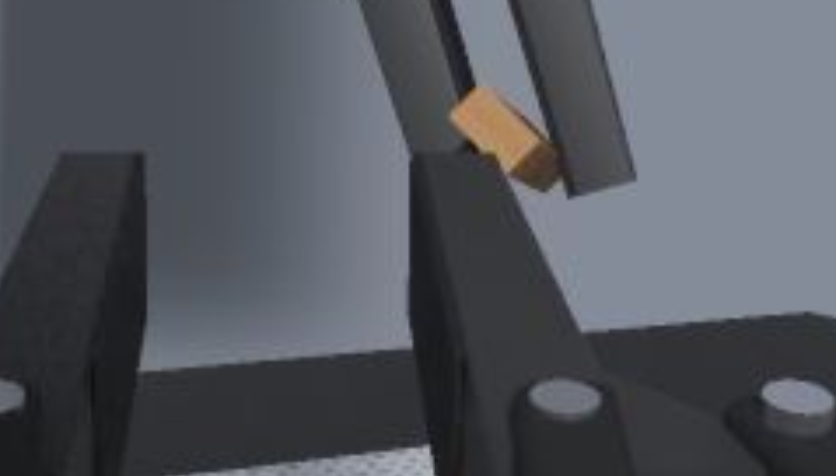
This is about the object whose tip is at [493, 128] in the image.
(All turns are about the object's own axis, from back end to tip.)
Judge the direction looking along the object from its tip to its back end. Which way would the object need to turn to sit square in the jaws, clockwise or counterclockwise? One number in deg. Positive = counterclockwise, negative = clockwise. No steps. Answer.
-29
